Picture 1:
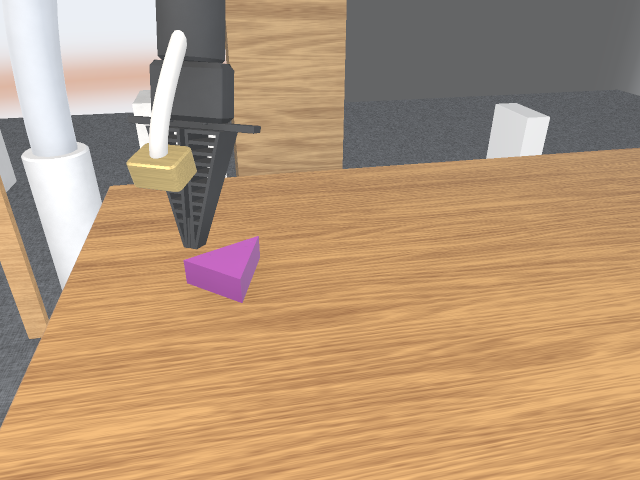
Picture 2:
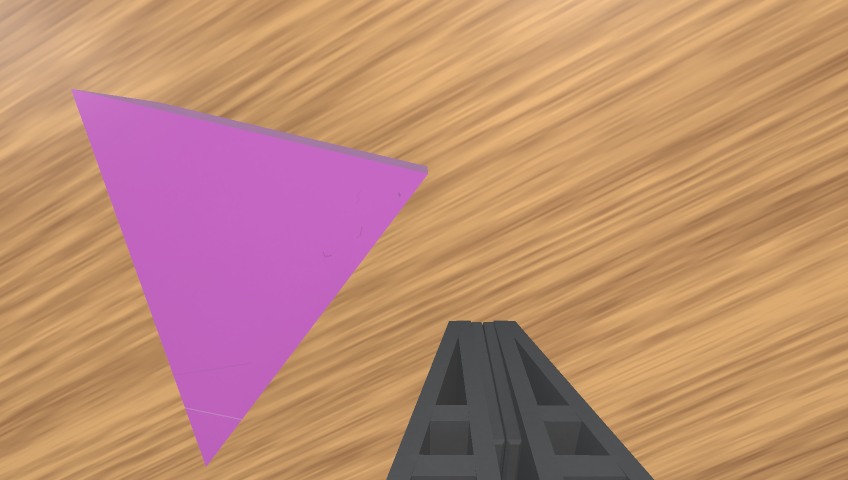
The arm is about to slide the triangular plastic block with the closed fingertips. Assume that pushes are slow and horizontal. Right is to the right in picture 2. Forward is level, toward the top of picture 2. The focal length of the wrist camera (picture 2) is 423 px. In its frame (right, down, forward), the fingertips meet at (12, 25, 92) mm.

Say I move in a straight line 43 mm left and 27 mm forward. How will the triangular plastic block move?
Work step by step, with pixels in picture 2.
The push goes from (479, 353) to (274, 231).
In picture 2, it goes mostly left.
The center of mass is at (260, 243). Projected to the push's height, it's at (254, 247).
The push's line passes above the center of mass.
Pushing left, above the center of mass, turns it counterclockwise.
Answer: It slides, and turns counterclockwise by about 30° (seen from above).

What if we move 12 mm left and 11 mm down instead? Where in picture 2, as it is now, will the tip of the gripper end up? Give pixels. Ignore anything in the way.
(426, 332)

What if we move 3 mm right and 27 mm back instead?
(487, 458)

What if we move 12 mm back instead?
(478, 401)
